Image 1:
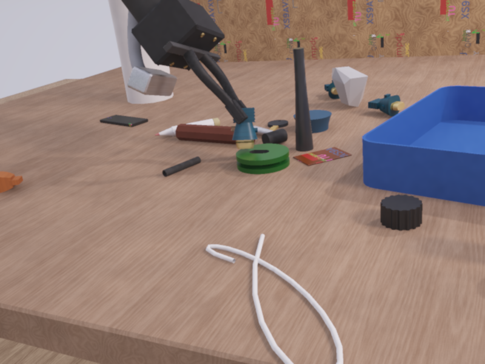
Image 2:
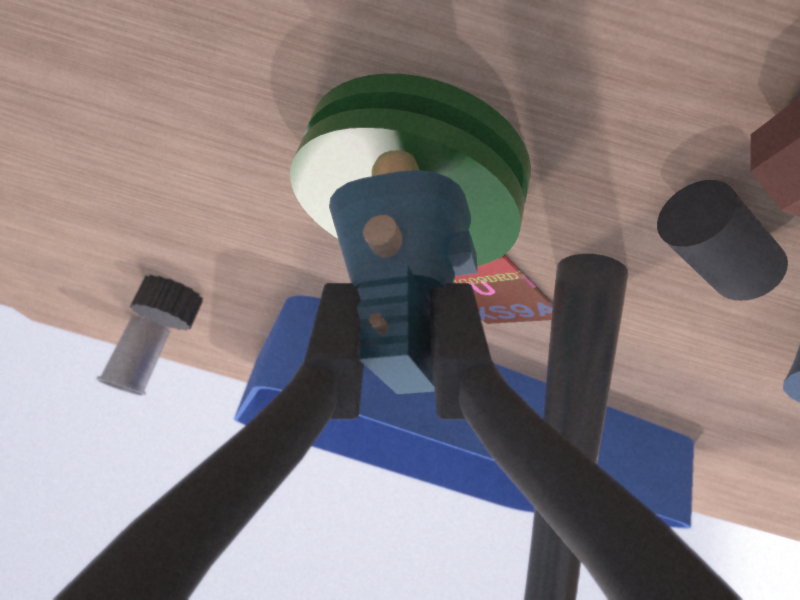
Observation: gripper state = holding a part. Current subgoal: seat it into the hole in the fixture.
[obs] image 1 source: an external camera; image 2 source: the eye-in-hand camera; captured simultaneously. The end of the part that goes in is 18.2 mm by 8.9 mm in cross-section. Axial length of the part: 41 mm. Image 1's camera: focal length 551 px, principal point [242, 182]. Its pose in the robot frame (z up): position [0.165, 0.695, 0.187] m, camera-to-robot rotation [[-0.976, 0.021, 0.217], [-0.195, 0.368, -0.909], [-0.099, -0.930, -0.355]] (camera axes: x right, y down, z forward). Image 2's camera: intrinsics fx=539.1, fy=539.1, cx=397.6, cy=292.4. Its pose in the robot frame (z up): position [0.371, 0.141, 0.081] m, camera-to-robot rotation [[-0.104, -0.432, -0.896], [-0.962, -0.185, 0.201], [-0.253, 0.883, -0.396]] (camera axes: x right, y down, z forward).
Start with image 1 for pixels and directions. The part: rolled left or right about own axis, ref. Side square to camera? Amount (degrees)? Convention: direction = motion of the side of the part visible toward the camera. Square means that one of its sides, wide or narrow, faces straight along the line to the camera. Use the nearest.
2° left
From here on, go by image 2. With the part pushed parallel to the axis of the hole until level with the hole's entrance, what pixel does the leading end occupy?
[405, 163]
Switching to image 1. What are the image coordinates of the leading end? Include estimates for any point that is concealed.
[245, 148]
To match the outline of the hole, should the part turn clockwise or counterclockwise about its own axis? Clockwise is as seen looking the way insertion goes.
Clockwise
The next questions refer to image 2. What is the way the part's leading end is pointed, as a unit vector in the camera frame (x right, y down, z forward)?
[0.00, -0.90, 0.43]
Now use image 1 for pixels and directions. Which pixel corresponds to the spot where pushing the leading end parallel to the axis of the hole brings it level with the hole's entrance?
[245, 151]
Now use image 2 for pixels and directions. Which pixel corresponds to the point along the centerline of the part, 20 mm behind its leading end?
[401, 264]
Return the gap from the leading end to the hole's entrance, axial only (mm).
3.2
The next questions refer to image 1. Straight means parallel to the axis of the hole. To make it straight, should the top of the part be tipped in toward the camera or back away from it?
It should be tipped 14 degrees in toward the camera.
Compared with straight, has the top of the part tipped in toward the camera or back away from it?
It has tipped 14 degrees back away from the camera.
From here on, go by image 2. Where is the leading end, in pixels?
[401, 176]
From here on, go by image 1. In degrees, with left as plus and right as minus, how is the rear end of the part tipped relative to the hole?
-3°
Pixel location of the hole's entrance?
[259, 151]
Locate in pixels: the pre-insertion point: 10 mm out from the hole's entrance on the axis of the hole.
[258, 142]
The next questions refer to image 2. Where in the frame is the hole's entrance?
[404, 203]
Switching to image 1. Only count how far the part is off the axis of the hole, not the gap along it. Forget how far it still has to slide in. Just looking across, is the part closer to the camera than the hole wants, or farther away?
farther away
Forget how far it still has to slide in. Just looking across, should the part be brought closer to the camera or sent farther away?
closer
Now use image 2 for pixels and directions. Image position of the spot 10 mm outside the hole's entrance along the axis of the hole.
[393, 241]
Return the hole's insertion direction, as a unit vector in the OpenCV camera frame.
[0.25, -0.88, 0.40]
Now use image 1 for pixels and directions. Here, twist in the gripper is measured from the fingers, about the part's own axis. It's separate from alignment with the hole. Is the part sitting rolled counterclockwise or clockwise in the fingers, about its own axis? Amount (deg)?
16° counterclockwise
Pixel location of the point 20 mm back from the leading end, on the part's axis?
[244, 129]
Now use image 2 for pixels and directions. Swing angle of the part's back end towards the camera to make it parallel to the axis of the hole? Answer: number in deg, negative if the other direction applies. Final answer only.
-4
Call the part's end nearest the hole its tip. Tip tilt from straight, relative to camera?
4° away from the camera.
